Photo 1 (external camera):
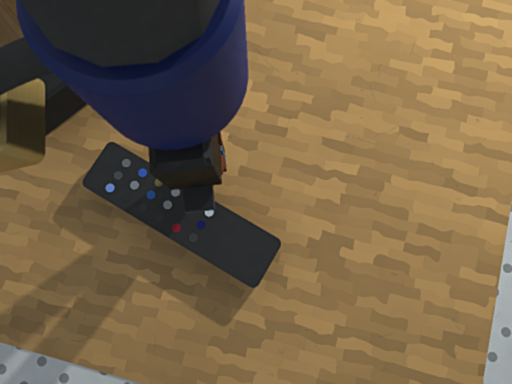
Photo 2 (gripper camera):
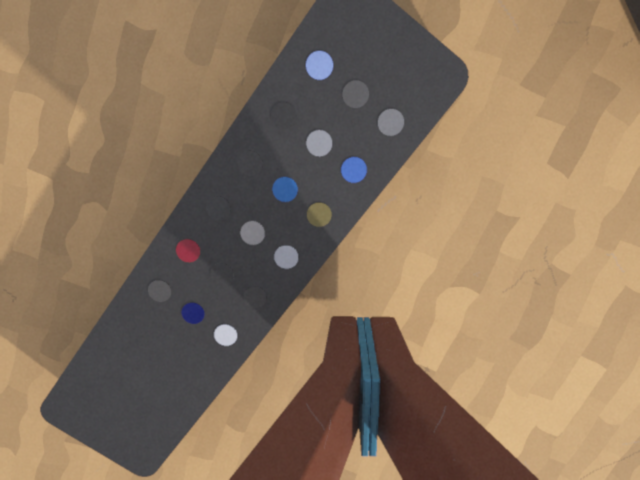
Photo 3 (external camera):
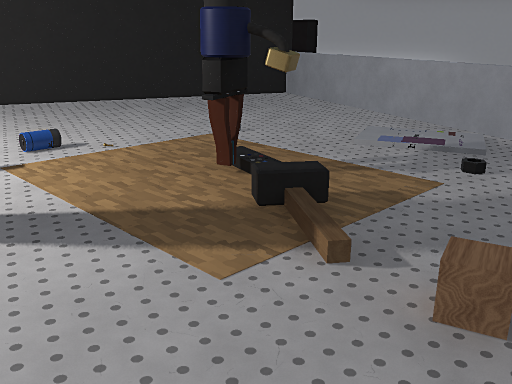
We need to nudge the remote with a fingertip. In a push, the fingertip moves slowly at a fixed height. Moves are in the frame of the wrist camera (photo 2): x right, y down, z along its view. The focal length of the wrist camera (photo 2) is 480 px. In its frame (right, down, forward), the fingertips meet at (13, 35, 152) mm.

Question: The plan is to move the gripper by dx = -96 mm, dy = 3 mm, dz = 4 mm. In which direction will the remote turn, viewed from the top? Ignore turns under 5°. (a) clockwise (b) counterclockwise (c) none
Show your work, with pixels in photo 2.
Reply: The push goes from (362, 348) to (65, 355).
In photo 2, it goes mostly left.
The center of mass is at (235, 254). Projected to the push's height, it's at (232, 259).
The push's line passes below the center of mass.
Pushing left, below the center of mass, turns it clockwise.
Answer: a

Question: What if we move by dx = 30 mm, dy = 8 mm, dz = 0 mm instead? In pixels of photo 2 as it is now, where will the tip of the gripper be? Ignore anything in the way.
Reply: (455, 374)

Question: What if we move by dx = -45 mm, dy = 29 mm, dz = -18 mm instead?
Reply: (208, 466)
